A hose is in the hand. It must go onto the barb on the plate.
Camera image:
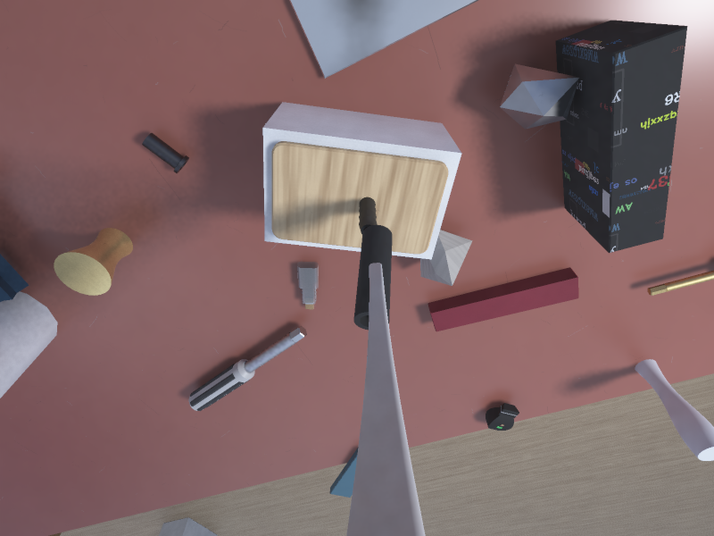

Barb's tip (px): x=368, y=230
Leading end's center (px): x=377, y=234
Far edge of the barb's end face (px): x=368, y=237
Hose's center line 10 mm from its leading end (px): x=376, y=252
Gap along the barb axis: 3.4 mm
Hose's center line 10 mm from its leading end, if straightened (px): x=378, y=247
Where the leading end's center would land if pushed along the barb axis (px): x=377, y=230

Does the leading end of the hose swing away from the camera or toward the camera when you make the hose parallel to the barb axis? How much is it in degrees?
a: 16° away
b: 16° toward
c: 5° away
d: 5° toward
a

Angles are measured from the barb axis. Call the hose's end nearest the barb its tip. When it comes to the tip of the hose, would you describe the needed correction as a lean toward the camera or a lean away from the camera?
Away

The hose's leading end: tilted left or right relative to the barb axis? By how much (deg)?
5° right

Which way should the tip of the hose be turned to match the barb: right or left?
Left
